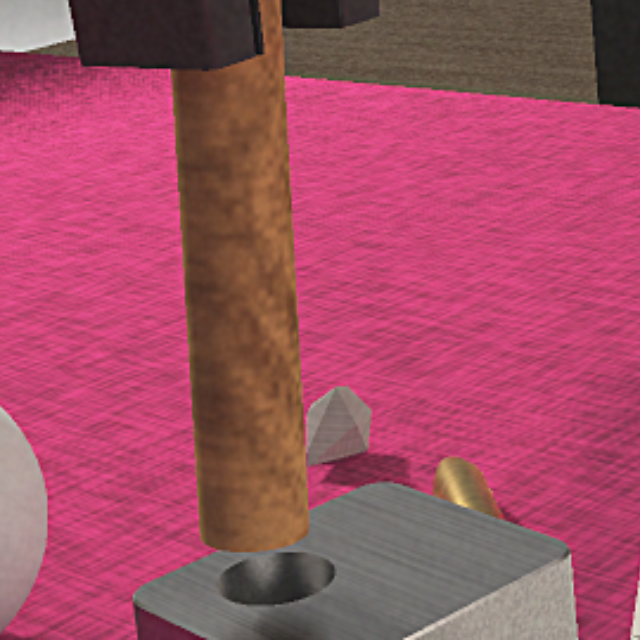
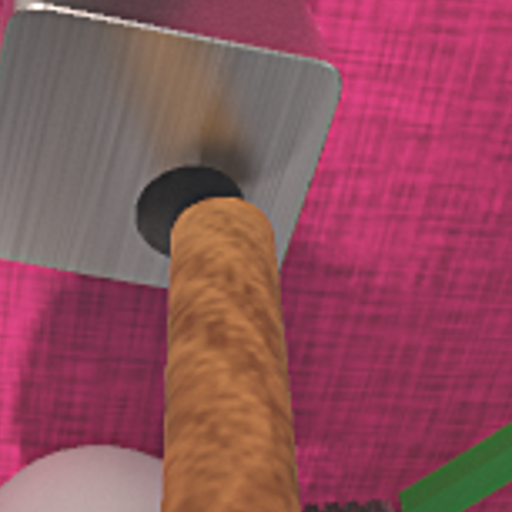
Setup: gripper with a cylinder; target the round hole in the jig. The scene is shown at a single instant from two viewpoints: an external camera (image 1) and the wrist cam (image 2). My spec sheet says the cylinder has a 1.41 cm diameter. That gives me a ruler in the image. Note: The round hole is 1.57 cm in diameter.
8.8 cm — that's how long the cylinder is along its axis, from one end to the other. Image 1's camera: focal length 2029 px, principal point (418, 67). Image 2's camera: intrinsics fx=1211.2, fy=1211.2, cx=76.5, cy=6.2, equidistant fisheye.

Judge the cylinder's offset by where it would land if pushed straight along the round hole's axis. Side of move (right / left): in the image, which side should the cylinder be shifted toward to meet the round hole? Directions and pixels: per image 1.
Right
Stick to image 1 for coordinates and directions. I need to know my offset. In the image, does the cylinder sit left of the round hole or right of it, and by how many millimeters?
Left of it, 2.0 mm
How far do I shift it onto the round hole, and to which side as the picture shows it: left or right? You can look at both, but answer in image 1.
2.0 mm to the right
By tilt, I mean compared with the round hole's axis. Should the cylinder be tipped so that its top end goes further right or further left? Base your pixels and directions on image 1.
left
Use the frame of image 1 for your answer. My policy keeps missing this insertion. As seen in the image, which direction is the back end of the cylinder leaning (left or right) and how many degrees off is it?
Right, 3.1 degrees
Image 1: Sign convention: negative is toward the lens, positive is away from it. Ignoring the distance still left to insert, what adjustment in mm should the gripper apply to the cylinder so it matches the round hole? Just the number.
3.1
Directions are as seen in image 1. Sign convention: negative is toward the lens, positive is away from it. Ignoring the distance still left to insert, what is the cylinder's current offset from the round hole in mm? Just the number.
-3.1
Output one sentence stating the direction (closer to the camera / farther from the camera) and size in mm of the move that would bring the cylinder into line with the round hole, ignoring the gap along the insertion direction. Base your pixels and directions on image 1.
Move it 3.1 mm farther from the camera.
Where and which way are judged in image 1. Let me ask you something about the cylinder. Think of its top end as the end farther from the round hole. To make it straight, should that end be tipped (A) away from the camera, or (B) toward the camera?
B
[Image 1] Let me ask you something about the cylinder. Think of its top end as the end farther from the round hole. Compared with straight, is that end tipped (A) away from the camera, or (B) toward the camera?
A
